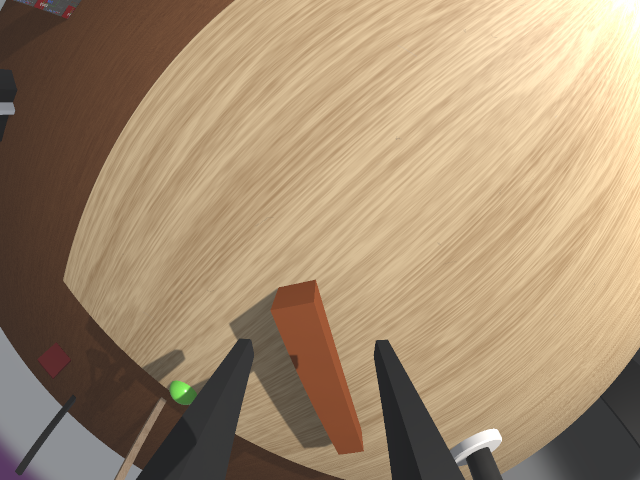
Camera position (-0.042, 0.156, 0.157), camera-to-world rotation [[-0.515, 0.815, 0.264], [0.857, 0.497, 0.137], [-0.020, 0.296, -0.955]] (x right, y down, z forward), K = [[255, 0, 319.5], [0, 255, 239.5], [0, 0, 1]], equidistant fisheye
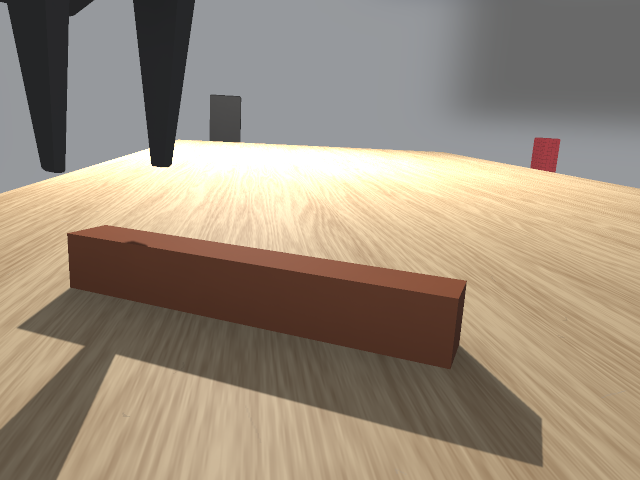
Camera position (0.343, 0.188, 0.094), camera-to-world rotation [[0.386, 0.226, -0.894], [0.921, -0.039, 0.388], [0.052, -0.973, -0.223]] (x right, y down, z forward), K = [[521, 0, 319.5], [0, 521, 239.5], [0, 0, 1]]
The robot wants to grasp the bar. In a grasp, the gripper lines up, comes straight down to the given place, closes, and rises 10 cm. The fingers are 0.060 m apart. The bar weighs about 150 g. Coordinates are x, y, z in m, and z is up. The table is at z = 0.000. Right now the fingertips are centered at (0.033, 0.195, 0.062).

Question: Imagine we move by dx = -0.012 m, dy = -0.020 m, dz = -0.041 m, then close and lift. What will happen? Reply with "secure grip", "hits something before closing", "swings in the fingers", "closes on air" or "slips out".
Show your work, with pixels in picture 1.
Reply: Open fingertips: (247, 274) and (348, 274)
Their height above the table: 0.021 m
Way in: clear.
Between the pads: nothing. They close 0.008 m to the side of it.
Answer: closes on air

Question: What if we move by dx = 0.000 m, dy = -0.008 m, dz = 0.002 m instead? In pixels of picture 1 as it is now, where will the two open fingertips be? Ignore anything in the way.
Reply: (237, 342) and (362, 345)

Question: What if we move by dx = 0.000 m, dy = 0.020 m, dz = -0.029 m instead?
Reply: (293, 329) and (392, 327)

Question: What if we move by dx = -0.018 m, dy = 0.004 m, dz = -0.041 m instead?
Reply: (286, 286) and (385, 285)

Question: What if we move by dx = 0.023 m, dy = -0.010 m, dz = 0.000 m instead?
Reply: (221, 362) and (332, 368)
